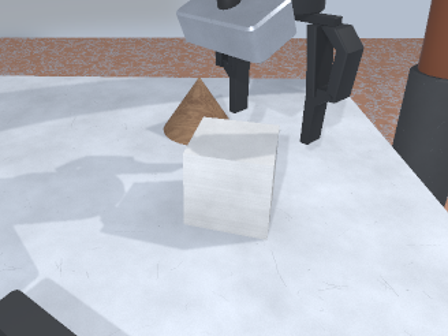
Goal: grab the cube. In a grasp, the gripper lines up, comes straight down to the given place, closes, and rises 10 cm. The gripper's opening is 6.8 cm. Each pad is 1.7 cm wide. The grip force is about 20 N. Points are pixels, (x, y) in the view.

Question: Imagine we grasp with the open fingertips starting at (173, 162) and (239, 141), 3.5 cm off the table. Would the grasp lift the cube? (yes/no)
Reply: no
